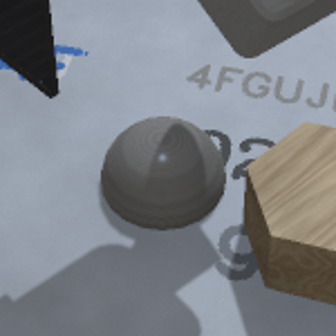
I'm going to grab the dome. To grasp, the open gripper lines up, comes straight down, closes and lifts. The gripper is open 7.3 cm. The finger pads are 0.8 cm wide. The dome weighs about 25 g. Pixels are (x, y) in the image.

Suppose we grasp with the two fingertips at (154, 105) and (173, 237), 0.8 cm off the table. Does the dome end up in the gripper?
Yes.
